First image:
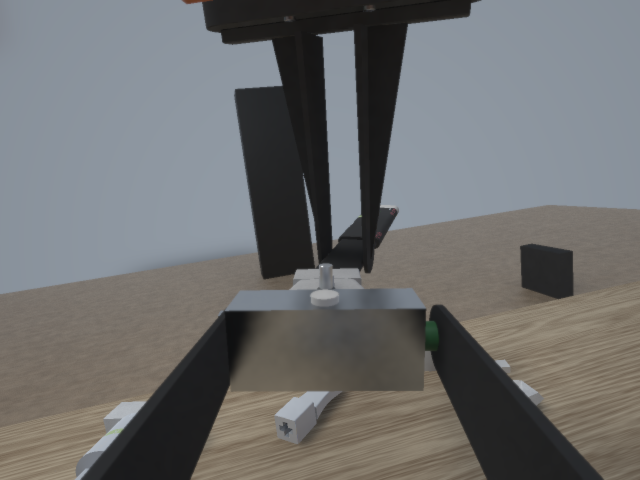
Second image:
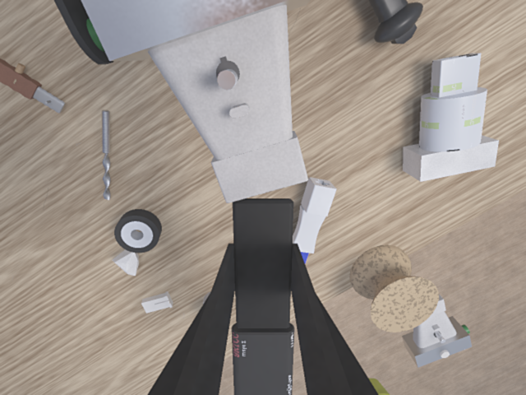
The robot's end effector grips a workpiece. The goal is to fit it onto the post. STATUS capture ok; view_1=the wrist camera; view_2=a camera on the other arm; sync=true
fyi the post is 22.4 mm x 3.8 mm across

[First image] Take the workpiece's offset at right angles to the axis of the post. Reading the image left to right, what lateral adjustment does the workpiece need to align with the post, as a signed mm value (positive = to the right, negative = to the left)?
+1 mm
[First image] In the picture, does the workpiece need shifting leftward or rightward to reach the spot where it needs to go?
It needs shifting rightward.
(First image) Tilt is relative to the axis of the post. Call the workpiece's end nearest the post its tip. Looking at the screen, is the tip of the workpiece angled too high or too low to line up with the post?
Too low
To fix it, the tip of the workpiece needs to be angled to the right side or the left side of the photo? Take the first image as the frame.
It needs to be angled to the right side.
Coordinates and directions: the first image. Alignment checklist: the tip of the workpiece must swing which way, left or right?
right
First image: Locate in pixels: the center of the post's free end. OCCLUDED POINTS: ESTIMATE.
[332, 276]
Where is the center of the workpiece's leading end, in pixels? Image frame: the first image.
[327, 279]
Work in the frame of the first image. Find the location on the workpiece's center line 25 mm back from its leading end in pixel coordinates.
[327, 298]
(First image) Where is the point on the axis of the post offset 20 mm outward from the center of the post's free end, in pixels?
[320, 293]
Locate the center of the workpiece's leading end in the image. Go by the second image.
[266, 186]
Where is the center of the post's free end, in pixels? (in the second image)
[262, 199]
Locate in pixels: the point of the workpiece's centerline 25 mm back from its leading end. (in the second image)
[245, 118]
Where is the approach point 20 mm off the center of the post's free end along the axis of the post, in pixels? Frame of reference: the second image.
[262, 143]
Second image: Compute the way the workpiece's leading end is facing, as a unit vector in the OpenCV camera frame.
[0.28, 0.88, 0.39]
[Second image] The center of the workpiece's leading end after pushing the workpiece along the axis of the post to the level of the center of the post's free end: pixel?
[266, 199]
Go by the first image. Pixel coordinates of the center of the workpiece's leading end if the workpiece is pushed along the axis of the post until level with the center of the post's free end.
[330, 276]
